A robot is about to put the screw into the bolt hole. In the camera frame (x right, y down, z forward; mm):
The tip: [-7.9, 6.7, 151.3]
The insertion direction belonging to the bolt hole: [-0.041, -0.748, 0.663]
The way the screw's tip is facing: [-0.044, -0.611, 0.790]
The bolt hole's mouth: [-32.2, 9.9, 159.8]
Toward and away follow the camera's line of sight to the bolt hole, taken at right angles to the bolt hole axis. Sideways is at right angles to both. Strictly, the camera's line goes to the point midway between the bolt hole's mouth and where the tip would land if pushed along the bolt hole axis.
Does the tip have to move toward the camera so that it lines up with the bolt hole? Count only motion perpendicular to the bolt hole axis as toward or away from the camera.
no

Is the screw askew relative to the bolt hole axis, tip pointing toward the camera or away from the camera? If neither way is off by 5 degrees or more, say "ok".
away

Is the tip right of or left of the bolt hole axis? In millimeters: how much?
22.8 mm right

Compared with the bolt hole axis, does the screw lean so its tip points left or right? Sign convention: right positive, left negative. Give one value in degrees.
1
